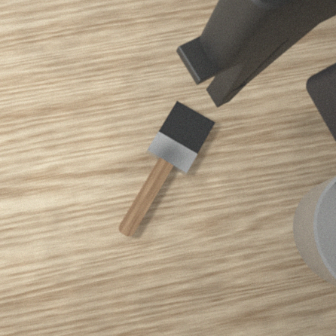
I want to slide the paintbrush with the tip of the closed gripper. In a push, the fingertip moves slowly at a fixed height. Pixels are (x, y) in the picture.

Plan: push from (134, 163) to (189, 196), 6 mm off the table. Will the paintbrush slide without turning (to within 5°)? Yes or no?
No
